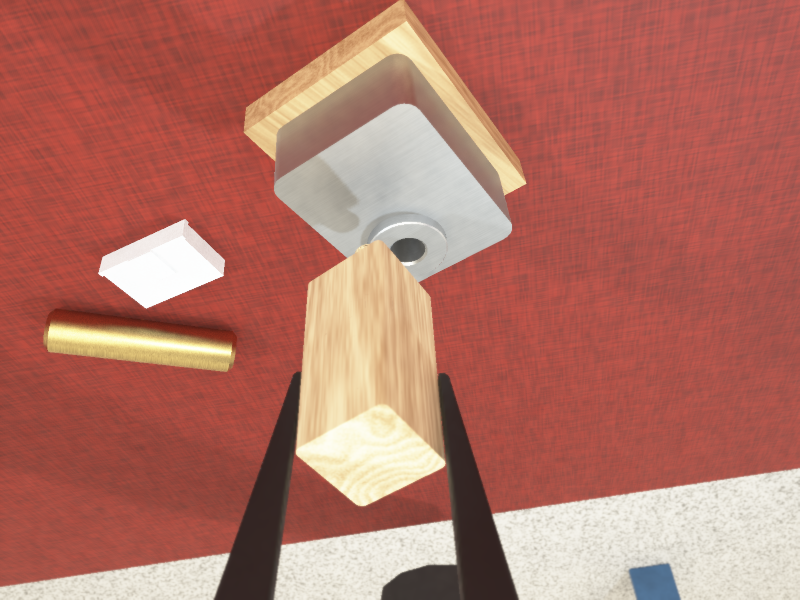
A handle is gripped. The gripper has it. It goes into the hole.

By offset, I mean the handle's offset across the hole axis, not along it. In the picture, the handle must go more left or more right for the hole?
More right
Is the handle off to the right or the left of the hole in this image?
The left
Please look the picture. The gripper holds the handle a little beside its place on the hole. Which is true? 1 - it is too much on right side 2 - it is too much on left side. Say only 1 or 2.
2
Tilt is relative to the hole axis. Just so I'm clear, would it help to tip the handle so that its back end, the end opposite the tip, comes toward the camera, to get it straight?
No
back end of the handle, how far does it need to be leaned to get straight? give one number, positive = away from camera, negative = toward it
+14°
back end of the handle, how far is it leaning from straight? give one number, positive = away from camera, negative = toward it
-14°
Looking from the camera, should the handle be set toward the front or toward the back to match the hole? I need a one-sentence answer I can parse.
It should be set toward the back.
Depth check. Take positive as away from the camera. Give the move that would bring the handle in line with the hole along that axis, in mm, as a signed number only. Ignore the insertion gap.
+7
